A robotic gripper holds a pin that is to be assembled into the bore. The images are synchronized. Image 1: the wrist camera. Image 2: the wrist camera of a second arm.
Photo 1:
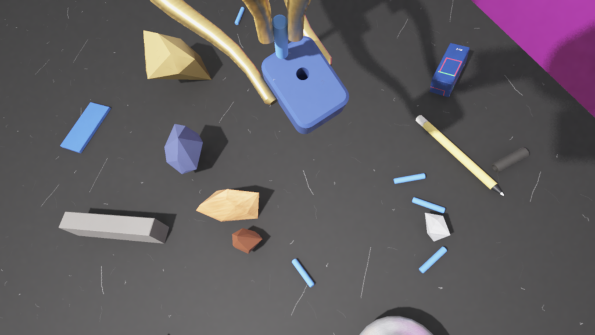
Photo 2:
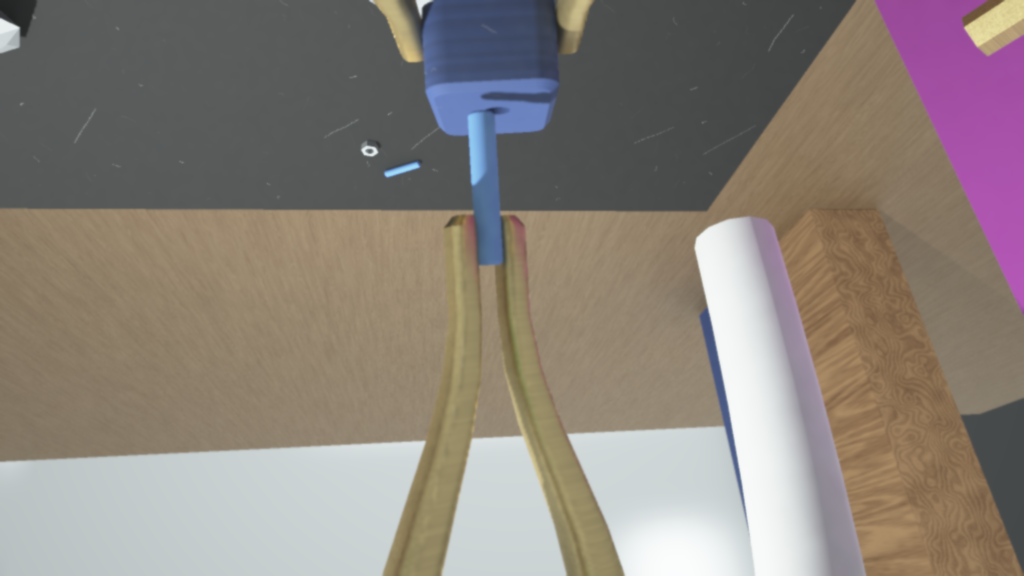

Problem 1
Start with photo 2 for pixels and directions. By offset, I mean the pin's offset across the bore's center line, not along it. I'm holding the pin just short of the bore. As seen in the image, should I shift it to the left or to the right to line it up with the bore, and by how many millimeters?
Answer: To the right, 2.9 mm

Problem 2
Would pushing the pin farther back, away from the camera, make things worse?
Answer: No

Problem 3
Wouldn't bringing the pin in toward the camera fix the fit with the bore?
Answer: No
